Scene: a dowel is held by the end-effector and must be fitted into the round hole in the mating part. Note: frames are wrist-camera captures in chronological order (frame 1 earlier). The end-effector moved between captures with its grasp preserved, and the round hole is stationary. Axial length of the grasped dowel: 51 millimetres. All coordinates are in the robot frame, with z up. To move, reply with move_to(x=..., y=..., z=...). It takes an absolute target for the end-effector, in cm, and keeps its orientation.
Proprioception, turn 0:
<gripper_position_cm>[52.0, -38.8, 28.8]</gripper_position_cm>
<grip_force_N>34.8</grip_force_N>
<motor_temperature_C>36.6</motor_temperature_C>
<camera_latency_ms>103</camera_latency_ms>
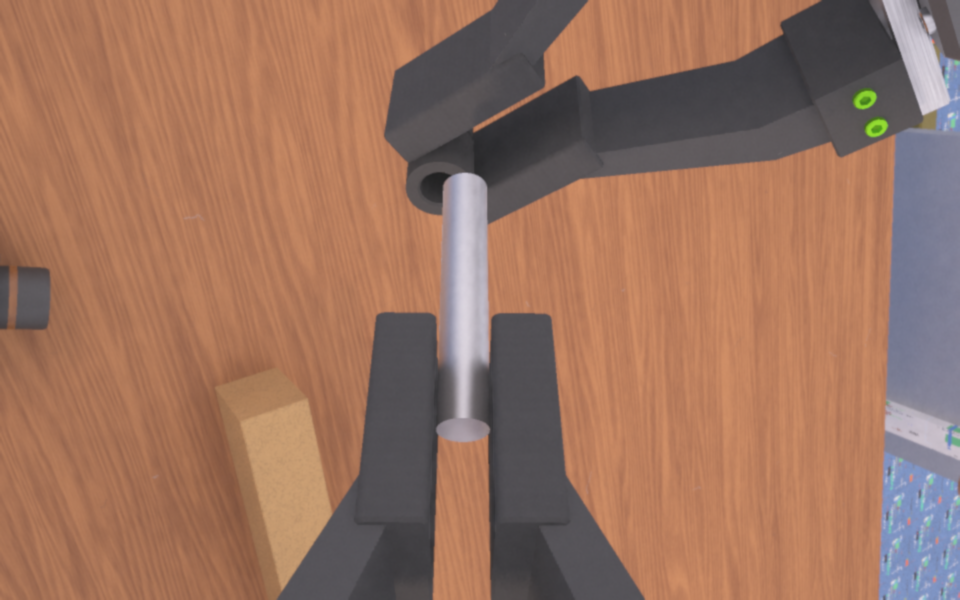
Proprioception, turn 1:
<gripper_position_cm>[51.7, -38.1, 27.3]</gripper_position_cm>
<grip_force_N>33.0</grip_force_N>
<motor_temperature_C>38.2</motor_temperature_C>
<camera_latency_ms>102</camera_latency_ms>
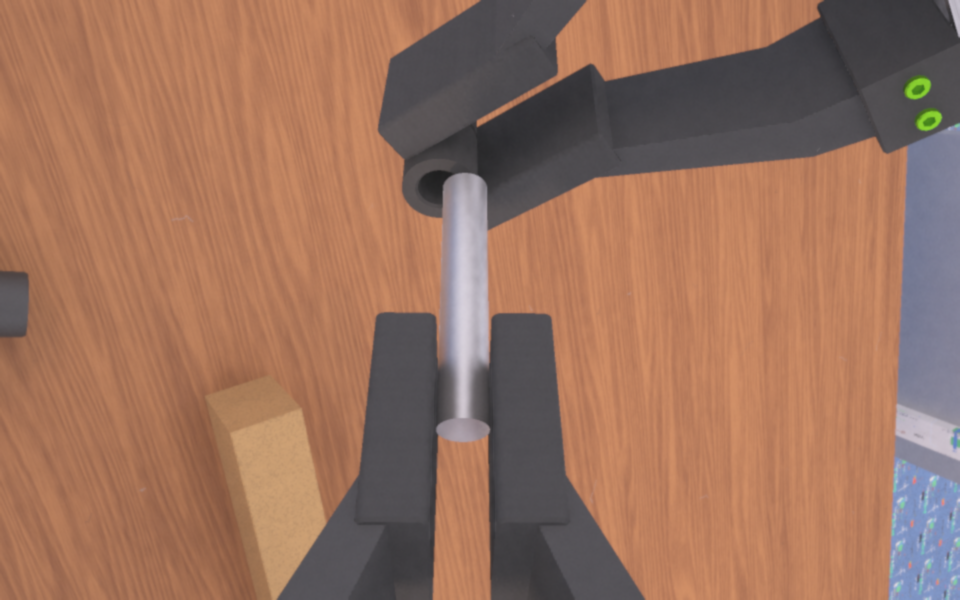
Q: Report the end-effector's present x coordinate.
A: 51.7
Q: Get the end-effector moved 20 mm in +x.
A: move_to(x=53.7, y=-38.1, z=27.3)
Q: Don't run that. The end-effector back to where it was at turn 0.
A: move_to(x=52.0, y=-38.8, z=28.8)
